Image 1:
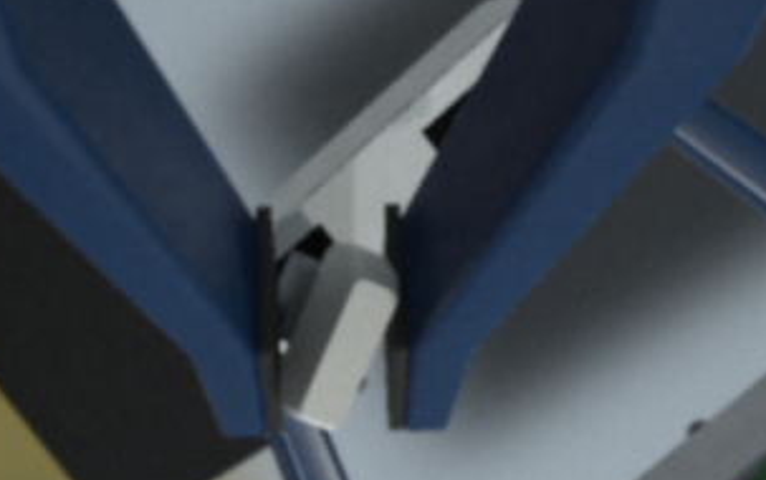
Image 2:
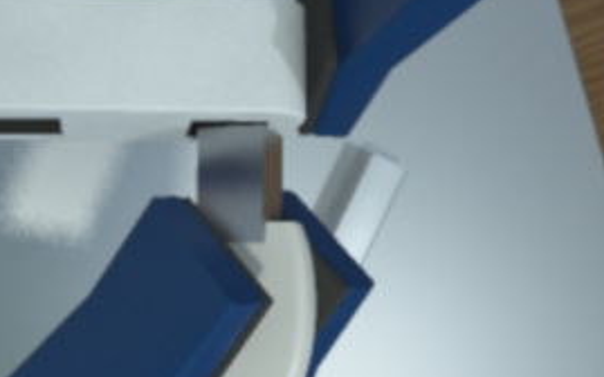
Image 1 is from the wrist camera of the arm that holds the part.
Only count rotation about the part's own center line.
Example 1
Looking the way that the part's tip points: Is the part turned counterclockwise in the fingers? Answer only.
no

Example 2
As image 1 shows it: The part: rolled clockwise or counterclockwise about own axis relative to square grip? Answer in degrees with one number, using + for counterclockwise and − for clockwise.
-26

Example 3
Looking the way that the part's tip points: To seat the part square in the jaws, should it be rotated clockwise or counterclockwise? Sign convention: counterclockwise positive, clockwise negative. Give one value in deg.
26

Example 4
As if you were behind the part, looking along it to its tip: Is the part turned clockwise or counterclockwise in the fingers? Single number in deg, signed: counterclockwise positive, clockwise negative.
-26

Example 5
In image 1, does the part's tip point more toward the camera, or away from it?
away
